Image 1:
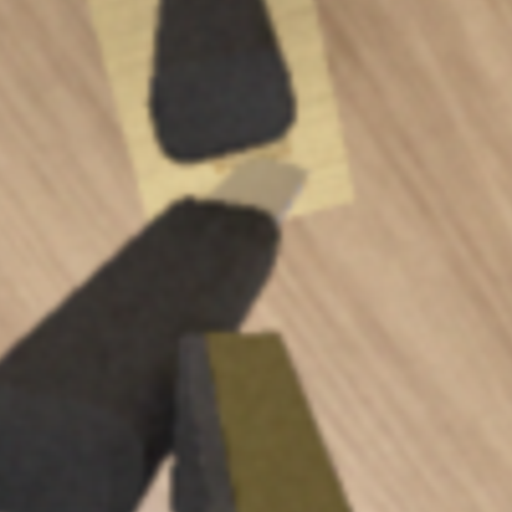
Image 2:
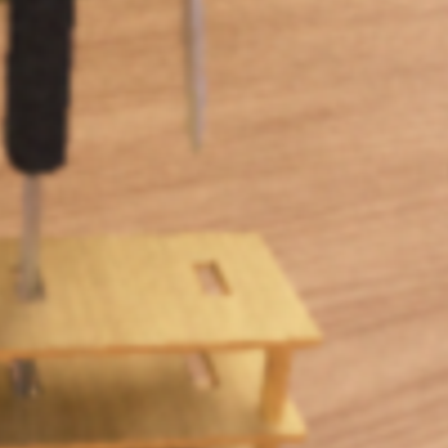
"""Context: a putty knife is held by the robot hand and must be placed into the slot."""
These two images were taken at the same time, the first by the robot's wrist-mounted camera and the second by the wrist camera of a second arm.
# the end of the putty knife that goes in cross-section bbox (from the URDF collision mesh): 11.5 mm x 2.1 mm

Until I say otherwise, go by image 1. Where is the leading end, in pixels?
(280, 164)

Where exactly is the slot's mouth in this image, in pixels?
(250, 152)

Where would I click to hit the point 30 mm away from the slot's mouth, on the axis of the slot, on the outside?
(258, 198)

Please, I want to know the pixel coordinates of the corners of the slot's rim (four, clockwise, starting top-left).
(213, 151), (282, 132), (287, 152), (218, 171)

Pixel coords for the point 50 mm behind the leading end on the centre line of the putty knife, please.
(235, 219)

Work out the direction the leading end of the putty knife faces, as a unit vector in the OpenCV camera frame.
[0.35, -0.32, 0.88]

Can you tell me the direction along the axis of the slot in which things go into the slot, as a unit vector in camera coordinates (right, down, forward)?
[0.16, -0.44, 0.88]

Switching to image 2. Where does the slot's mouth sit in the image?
(209, 276)

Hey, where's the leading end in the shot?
(197, 149)

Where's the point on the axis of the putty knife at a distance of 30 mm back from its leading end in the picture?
(192, 12)

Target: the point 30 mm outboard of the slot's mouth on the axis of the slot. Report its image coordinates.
(224, 136)

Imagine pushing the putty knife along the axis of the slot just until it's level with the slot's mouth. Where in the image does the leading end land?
(185, 264)

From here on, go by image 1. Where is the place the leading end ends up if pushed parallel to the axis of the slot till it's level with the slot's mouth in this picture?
(271, 128)

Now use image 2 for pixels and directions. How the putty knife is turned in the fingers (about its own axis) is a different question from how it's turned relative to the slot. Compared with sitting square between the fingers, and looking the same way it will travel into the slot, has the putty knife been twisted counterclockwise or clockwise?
clockwise

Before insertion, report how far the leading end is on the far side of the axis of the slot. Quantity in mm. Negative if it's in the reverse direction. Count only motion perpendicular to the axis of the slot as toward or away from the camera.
4

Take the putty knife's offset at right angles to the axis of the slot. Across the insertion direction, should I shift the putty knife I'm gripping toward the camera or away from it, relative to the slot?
I should shift it toward the camera.

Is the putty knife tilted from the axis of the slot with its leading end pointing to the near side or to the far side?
Far side

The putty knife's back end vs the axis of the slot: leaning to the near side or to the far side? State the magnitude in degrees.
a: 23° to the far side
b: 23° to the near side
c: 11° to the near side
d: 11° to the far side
c

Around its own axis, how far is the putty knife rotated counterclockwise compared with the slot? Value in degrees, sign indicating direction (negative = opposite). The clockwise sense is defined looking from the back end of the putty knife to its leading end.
-22

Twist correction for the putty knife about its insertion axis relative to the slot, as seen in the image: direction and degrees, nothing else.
counterclockwise 22°

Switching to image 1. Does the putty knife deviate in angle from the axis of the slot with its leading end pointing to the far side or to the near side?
Far side

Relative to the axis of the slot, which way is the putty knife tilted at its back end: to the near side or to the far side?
Near side
